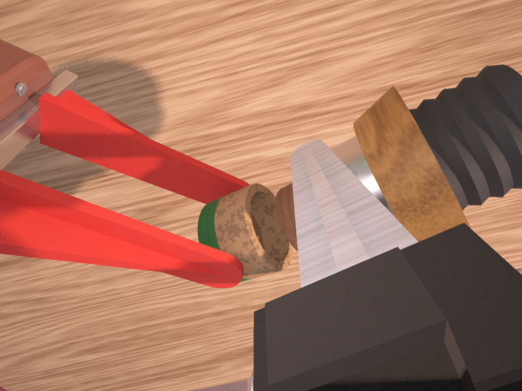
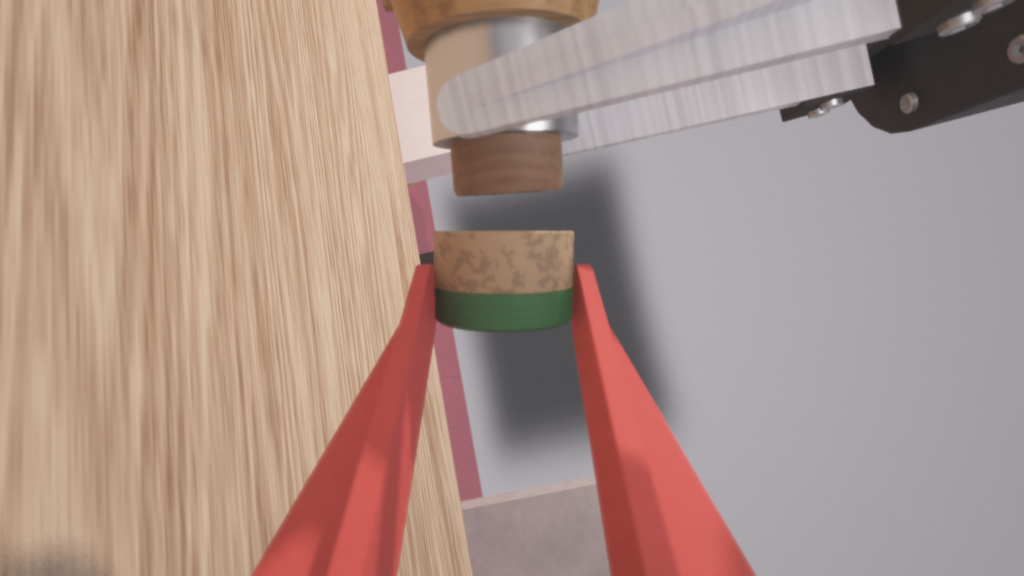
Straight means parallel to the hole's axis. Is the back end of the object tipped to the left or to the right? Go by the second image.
left
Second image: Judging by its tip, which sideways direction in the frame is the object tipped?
Right
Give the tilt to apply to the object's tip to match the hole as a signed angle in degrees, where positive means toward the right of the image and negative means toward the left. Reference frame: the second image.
-3.7°
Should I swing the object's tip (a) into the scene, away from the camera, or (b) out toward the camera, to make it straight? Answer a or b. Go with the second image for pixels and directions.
b
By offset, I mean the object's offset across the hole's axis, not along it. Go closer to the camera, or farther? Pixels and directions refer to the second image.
Closer.
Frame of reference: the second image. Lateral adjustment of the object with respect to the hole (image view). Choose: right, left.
Left
